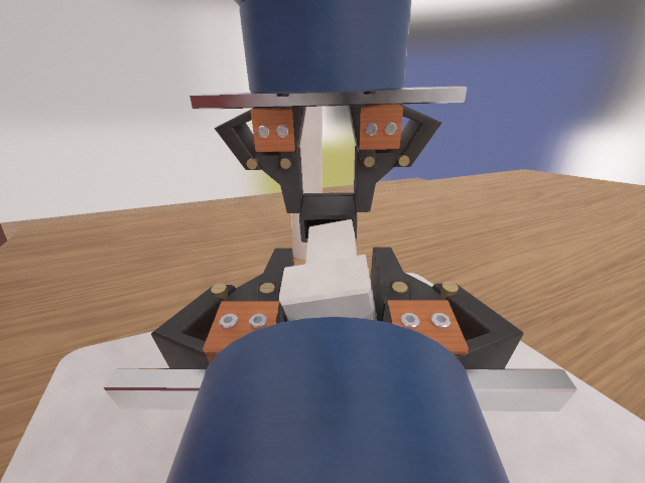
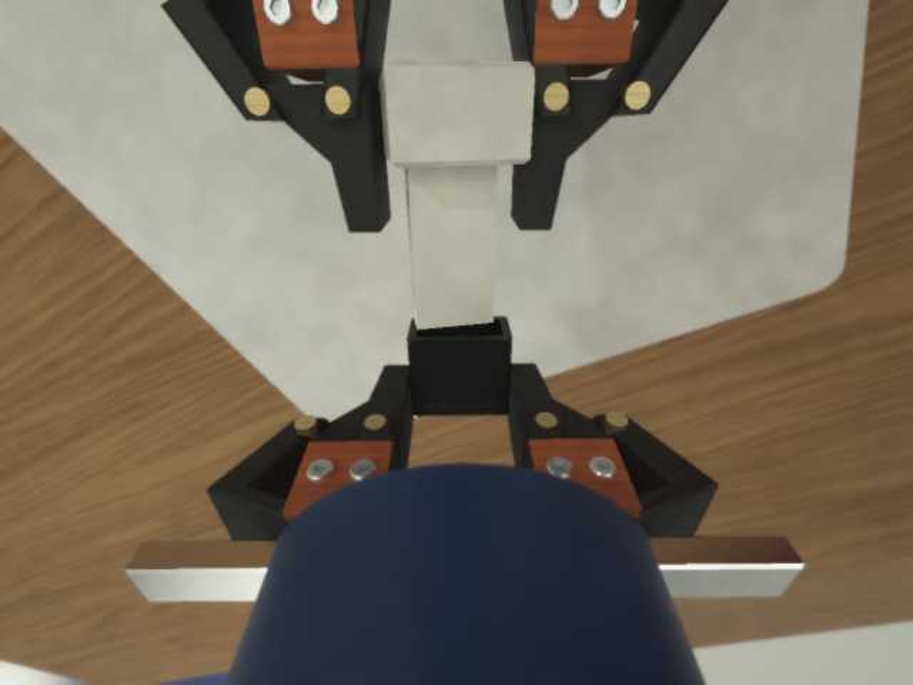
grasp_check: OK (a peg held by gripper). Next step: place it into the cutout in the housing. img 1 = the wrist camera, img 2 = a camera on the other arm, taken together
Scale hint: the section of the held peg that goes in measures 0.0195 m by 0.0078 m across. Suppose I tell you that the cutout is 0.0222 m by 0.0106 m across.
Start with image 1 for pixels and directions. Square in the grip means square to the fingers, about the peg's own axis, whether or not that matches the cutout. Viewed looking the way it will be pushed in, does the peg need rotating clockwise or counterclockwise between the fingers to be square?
clockwise

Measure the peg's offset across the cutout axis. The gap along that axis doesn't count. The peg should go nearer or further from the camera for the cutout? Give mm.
Further, 1.2 mm.

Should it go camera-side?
No.

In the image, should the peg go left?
Yes

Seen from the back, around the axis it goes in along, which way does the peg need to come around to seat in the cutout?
Clockwise
